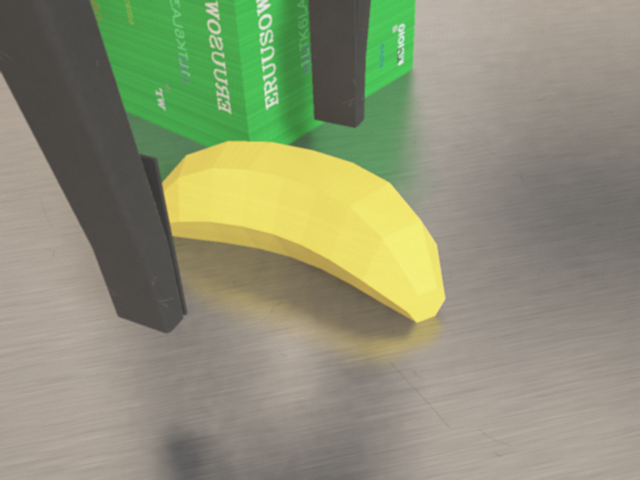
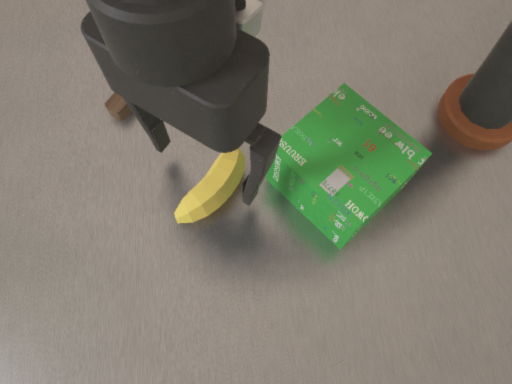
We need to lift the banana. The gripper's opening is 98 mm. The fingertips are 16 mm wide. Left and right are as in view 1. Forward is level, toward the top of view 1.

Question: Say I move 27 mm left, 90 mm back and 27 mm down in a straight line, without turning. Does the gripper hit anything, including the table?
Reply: Yes
